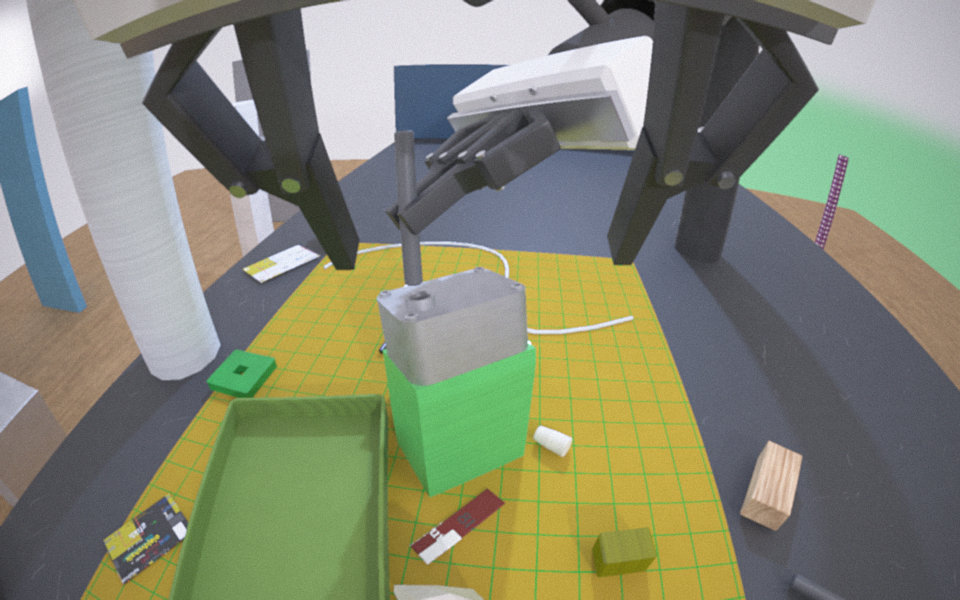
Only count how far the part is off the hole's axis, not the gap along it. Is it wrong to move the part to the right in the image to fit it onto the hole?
No
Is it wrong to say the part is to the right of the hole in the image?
Yes
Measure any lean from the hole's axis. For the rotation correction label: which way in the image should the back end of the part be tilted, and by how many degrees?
Left, 3°
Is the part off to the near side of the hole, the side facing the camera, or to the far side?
far
